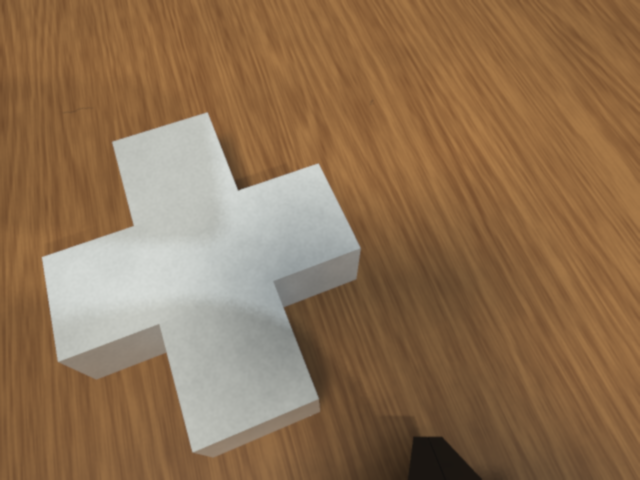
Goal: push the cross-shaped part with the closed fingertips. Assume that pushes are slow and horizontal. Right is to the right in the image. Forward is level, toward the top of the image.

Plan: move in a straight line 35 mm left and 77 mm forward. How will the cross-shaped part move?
It slides, and turns counterclockwise by about 35° (seen from above).

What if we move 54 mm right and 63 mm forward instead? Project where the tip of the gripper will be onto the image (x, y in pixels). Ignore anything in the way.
(591, 212)

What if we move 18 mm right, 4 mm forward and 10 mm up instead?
(517, 430)
